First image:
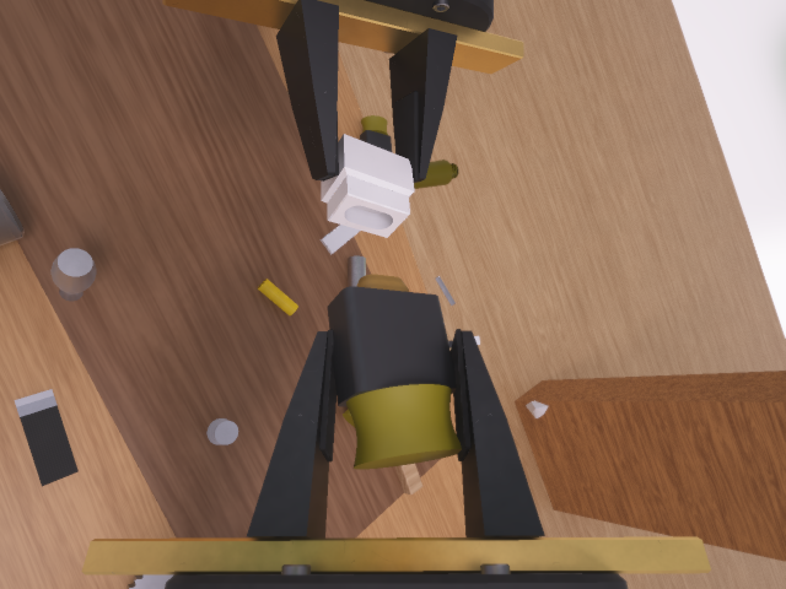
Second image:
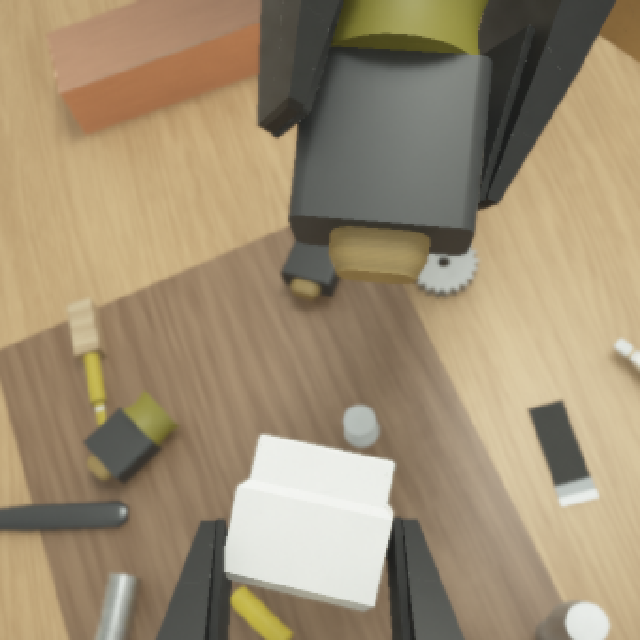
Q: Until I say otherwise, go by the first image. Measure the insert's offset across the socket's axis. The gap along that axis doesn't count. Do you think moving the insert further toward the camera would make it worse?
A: Yes
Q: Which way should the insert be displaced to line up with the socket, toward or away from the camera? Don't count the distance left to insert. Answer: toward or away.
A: away
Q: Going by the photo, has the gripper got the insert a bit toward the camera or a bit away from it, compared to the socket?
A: A bit toward the camera, 8 mm.
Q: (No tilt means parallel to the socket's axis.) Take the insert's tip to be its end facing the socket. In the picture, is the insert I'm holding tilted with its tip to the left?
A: Yes
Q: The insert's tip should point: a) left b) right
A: b
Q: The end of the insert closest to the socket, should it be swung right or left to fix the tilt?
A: It should be swung right.
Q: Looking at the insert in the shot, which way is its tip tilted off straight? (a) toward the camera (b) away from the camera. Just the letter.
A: a
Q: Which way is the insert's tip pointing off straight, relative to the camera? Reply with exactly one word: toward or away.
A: toward
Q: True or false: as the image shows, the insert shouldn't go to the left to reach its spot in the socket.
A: False
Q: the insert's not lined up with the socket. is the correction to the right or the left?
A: to the left
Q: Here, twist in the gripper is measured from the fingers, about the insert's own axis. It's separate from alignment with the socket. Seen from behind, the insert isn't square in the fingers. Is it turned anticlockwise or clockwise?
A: clockwise
